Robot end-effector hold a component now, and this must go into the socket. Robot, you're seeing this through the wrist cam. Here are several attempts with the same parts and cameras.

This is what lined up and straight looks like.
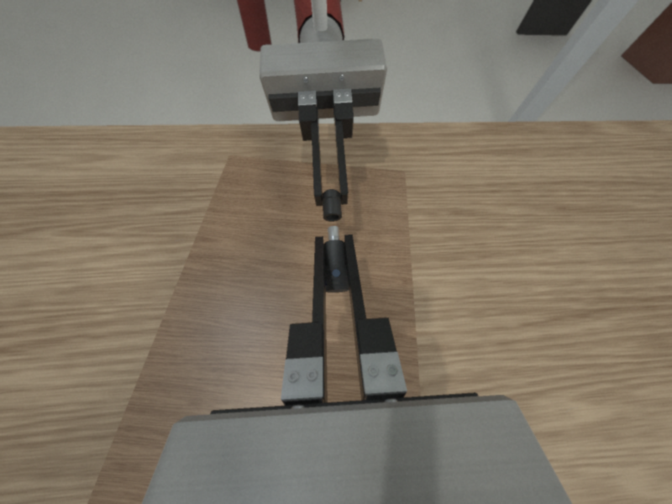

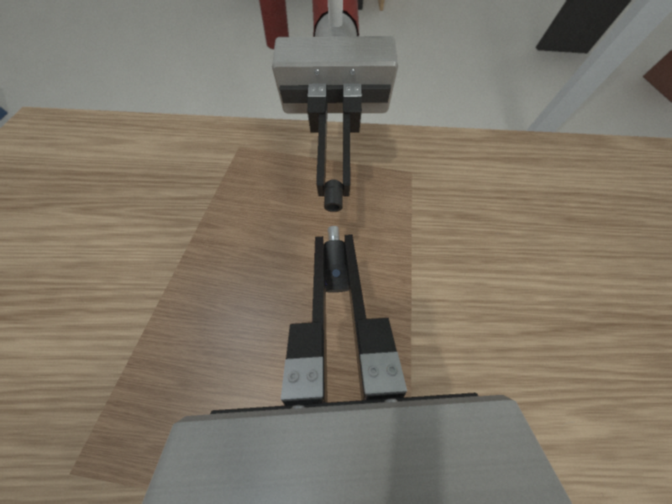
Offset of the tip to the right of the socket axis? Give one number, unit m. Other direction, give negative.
0.000
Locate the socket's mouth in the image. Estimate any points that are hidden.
[333, 207]

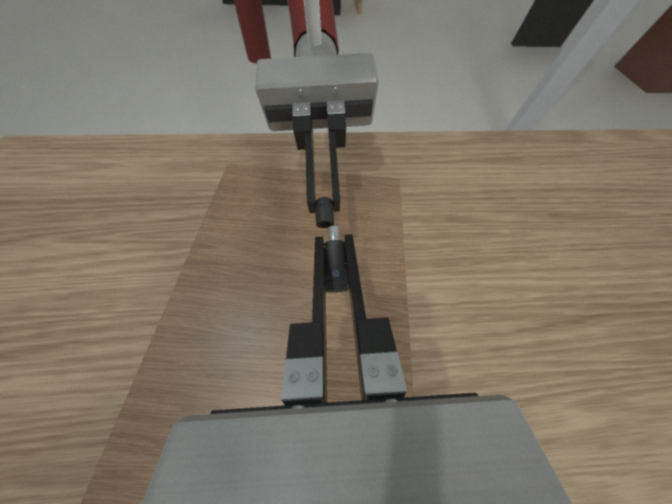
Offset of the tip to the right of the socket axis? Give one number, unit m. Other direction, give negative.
0.007
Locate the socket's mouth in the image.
[325, 224]

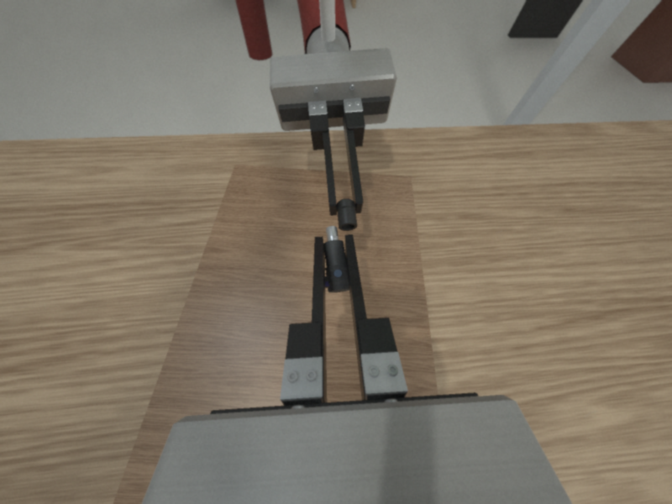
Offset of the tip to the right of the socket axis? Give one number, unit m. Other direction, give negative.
-0.014
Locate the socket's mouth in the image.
[348, 227]

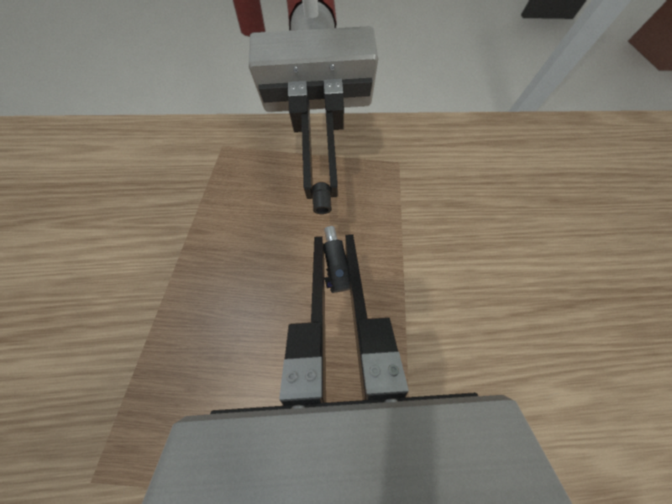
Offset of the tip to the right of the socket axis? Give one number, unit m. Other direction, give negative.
0.005
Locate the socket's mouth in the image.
[322, 210]

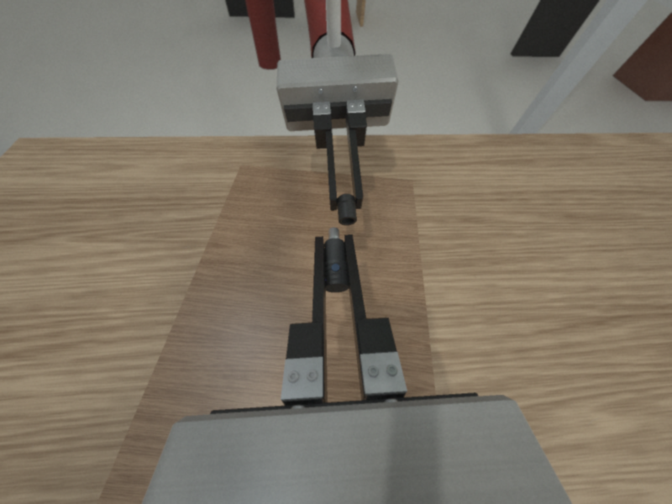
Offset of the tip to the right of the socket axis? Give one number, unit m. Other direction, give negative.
-0.012
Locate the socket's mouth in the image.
[347, 221]

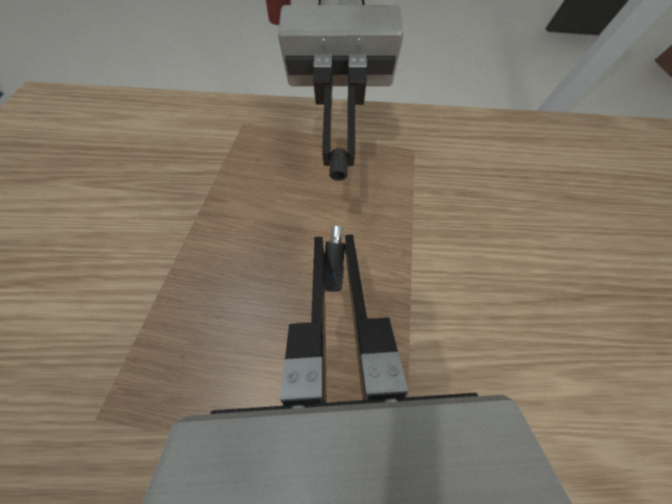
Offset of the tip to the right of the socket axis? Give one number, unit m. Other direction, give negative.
0.000
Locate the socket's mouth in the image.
[338, 176]

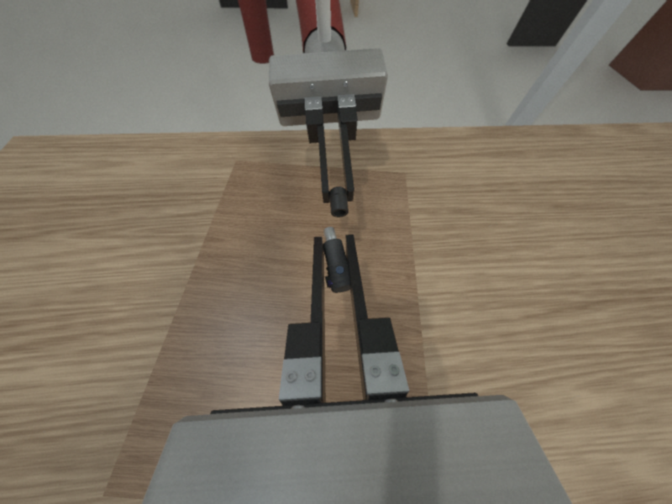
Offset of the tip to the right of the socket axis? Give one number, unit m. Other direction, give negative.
-0.011
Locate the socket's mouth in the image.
[339, 213]
